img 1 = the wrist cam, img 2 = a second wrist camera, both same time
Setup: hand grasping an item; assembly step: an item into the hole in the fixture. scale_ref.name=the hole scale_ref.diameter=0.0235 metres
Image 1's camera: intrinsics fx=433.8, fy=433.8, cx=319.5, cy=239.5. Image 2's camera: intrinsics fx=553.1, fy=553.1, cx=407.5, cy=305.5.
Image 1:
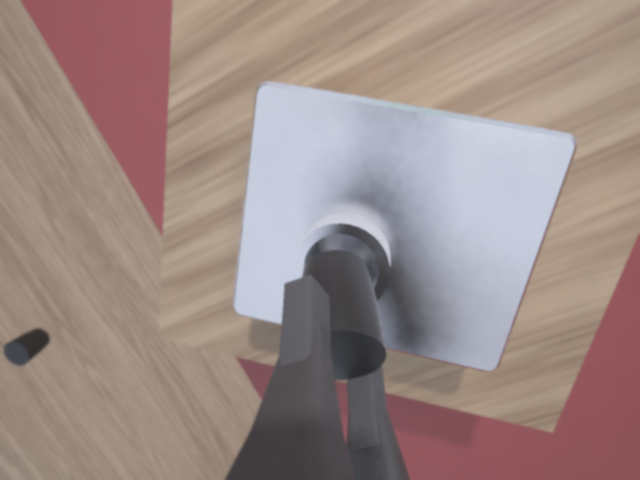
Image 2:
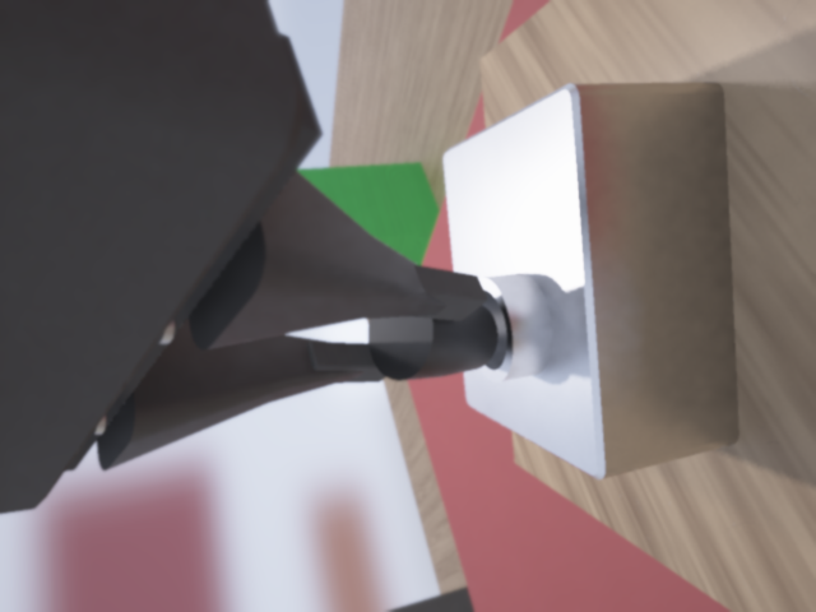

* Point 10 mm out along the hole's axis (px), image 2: [455, 334]
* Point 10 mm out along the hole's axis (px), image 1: [336, 283]
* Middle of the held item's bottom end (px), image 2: [471, 336]
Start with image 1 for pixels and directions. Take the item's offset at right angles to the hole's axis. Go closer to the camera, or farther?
Farther.
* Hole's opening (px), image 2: [487, 329]
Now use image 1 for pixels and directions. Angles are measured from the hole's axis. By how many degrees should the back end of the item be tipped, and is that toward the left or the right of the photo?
15.0°, toward the left.
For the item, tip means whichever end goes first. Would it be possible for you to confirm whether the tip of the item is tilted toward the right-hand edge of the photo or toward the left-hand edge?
It is tilted toward the left-hand edge.
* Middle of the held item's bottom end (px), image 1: [335, 272]
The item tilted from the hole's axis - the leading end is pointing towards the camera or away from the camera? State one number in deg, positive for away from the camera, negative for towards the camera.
-24.4
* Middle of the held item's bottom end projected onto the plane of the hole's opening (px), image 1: [337, 266]
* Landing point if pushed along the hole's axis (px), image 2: [486, 333]
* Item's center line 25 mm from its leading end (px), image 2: [407, 332]
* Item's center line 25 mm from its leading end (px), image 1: [338, 345]
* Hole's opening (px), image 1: [340, 270]
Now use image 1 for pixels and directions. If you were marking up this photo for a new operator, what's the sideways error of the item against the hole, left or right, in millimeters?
Left, 1 mm
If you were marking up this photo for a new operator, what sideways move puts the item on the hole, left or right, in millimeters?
Right, 1 mm
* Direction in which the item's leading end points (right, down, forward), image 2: [0.73, 0.07, 0.68]
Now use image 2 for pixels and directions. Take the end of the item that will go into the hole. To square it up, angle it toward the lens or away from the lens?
Toward the lens
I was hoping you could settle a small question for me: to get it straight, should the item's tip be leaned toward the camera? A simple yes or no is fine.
Yes
